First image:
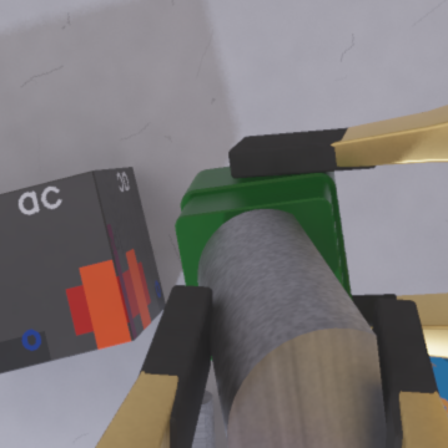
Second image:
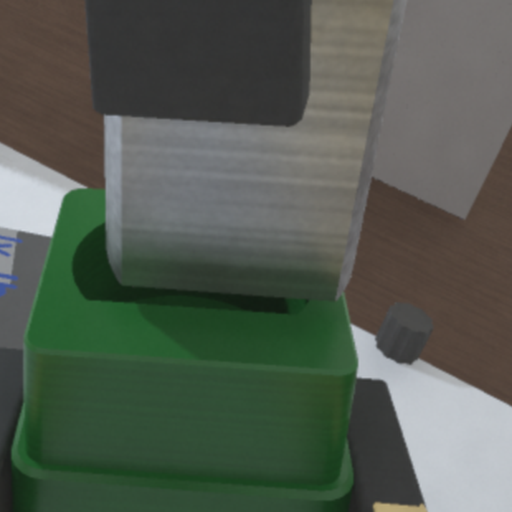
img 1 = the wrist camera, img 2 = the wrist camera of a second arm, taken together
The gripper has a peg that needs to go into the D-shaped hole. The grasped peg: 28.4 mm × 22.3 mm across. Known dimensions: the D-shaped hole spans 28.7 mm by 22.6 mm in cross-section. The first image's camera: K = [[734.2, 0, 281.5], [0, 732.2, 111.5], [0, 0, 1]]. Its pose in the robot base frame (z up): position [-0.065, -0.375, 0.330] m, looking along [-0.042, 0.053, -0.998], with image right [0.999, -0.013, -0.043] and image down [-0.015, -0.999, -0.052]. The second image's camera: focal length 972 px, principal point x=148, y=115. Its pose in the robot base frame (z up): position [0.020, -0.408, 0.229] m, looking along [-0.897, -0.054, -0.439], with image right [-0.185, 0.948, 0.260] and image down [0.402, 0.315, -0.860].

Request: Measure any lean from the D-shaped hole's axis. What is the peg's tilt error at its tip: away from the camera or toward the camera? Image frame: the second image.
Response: The tip is off by 13° away from the camera.

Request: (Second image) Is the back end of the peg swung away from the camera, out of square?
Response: No

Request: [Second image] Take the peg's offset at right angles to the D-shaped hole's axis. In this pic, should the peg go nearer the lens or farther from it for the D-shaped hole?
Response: Farther
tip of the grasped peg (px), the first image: x=263, y=272
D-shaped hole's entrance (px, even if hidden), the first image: x=263, y=281
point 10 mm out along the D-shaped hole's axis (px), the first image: x=260, y=300
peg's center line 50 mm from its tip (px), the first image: x=315, y=392
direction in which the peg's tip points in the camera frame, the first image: [-0.18, -0.15, 0.97]
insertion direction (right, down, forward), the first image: [0.04, -0.17, 0.98]
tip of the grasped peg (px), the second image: x=229, y=240
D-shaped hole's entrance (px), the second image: x=192, y=266
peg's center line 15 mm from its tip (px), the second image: x=238, y=139
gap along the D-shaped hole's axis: 4.5 mm
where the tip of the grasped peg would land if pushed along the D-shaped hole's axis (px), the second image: x=226, y=273
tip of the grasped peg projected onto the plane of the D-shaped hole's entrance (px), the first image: x=264, y=264
